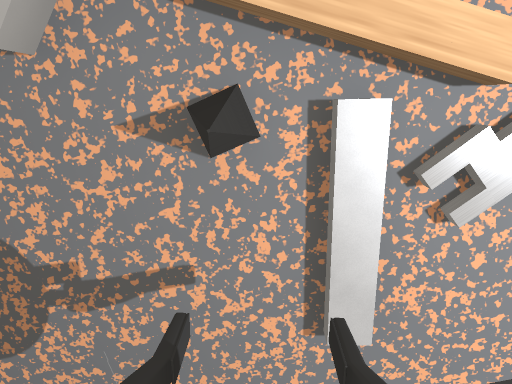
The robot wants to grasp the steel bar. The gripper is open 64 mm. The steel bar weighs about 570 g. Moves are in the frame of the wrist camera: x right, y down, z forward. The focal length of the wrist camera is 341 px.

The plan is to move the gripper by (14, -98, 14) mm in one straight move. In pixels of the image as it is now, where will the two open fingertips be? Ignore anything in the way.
(223, 118) and (352, 121)

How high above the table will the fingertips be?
38 mm

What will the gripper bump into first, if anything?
The plastic pyramid

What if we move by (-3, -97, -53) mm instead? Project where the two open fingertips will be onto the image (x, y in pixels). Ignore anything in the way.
(147, 75) and (358, 79)

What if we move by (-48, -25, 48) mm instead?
(125, 251) and (232, 254)

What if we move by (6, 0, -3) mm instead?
(200, 327) and (343, 332)

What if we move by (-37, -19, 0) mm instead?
(109, 284) and (248, 288)
